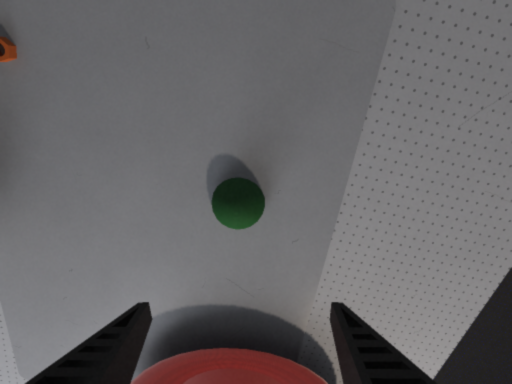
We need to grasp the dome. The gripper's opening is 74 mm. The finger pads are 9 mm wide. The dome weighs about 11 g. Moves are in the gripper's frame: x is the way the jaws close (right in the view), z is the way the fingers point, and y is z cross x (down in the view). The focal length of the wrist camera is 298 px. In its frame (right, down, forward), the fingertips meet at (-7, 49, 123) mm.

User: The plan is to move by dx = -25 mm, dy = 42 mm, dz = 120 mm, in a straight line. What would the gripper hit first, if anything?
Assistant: The table
